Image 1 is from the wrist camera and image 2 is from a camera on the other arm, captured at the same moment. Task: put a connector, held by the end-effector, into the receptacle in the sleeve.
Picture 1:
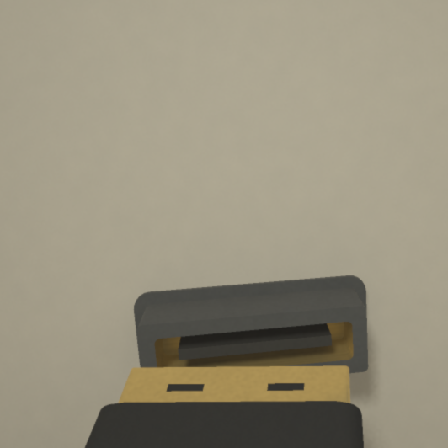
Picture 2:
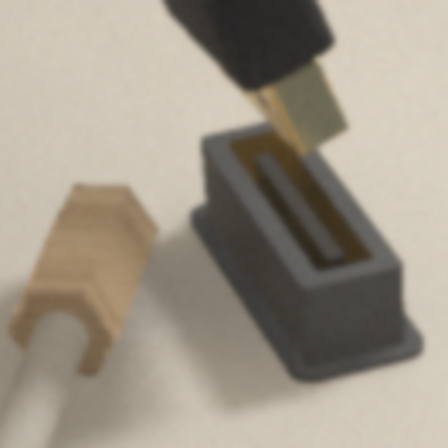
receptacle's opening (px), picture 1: (256, 349)
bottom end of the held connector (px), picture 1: (241, 381)
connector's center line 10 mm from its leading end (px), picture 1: (231, 436)
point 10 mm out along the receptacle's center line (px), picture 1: (258, 376)
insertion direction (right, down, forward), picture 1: [-0.13, -0.20, 0.97]
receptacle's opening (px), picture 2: (297, 198)
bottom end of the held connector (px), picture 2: (284, 100)
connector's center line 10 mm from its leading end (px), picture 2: (247, 22)
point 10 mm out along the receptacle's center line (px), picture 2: (292, 118)
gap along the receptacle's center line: 0.0109 m
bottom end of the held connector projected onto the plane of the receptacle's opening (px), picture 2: (290, 188)
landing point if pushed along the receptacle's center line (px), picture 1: (240, 351)

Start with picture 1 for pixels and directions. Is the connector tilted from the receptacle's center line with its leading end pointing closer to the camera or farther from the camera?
closer

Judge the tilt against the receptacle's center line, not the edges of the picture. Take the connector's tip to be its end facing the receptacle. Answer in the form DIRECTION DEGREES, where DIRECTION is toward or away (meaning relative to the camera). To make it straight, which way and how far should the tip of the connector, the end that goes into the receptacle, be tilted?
away 18

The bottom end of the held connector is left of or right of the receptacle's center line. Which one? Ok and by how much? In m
0.0025 m left

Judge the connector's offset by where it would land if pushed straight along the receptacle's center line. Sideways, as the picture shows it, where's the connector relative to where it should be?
Too far left

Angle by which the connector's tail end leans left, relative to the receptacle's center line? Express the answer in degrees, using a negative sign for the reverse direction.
9

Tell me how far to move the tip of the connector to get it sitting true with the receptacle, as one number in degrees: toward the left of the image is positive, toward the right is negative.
9°

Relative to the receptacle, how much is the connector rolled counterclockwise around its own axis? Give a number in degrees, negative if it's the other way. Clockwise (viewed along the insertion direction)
0

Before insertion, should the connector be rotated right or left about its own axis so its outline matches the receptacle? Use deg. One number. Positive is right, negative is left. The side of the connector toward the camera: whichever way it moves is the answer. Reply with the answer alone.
0

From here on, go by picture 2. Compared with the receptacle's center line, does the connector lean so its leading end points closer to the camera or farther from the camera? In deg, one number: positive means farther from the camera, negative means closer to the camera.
-3

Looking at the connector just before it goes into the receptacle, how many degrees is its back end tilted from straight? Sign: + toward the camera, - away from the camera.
-3°
